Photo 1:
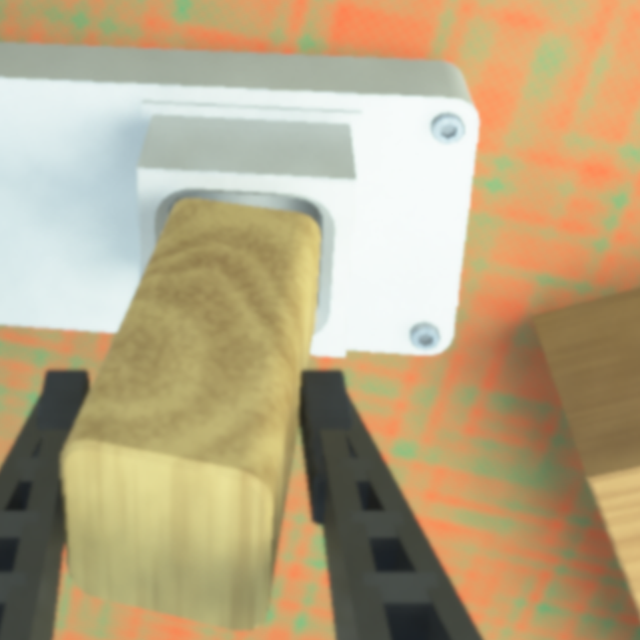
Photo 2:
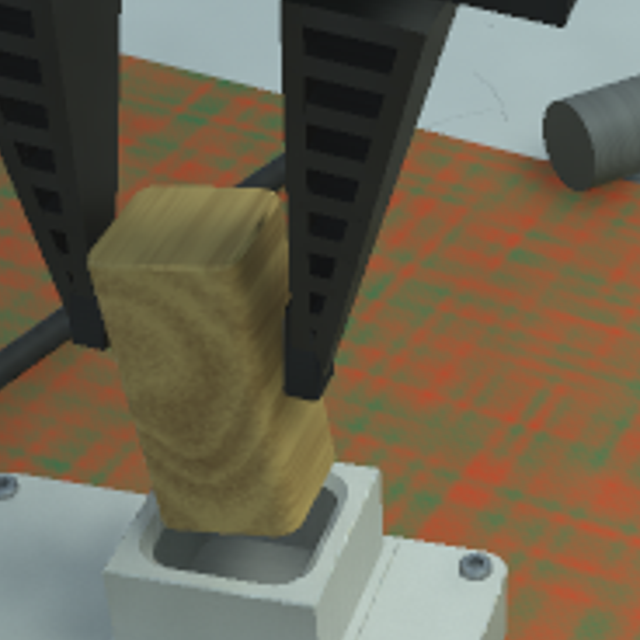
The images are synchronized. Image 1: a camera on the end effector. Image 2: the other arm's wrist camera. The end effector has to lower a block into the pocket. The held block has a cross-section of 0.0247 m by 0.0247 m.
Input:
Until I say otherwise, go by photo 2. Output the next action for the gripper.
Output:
Tilt the block's tail end 6.3° right and 4.2° towards the camera, pivoting on its tip. Move the block 0.14 cm left and 0.26 cm towards the camera. Then push it straight in.
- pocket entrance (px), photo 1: [243, 266]
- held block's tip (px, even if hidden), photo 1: [244, 266]
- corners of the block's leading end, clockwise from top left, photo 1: [176, 196], [317, 215], [311, 335], [176, 312]
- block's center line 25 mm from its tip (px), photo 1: [212, 374]
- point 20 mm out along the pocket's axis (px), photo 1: [236, 352]
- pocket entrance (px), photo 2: [245, 517]
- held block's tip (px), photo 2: [251, 490]
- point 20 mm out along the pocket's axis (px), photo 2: [235, 424]
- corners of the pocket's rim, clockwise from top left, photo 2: [199, 457], [344, 480], [295, 581], [142, 555]
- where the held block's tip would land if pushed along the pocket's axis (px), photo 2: [252, 506]
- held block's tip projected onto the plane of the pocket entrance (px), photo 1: [245, 252]
